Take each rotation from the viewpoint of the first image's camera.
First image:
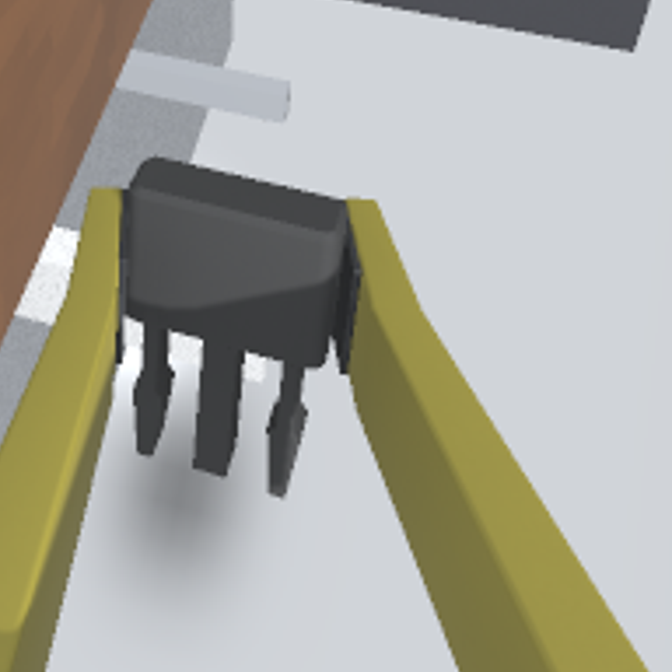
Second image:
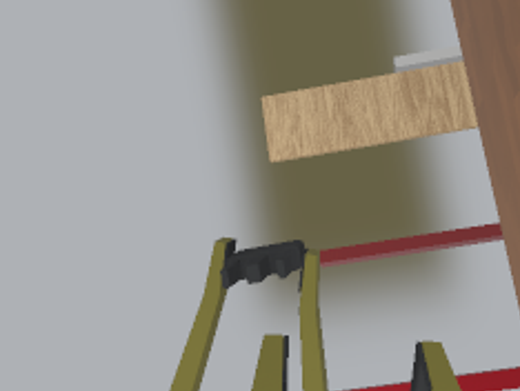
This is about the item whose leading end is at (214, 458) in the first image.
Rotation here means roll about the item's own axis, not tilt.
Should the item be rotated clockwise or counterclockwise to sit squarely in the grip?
counterclockwise
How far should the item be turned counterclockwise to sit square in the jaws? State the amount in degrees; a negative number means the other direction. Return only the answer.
+17.7
